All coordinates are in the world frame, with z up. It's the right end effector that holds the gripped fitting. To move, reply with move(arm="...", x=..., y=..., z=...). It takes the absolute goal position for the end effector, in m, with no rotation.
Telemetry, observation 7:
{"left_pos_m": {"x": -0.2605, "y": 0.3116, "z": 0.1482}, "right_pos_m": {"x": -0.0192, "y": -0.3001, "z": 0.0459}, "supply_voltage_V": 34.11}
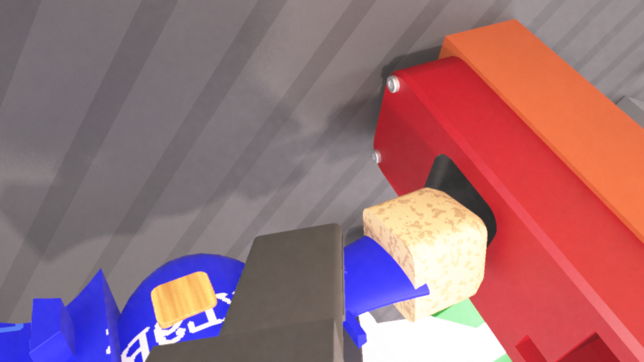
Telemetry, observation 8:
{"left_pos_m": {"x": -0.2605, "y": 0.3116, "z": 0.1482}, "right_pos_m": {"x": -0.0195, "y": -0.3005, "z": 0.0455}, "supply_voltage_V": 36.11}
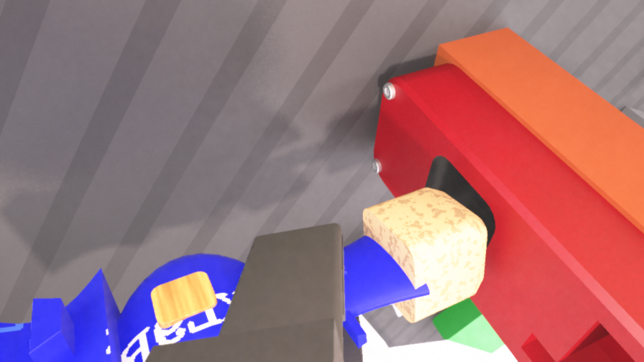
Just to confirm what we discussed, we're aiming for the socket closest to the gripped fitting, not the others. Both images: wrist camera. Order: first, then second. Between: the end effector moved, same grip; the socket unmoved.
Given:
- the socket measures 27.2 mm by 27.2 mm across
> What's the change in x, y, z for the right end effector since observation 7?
{"x": -0.0003, "y": -0.0004, "z": -0.0004}

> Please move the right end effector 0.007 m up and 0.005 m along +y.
move(arm="right", x=-0.0195, y=-0.2955, z=0.0525)
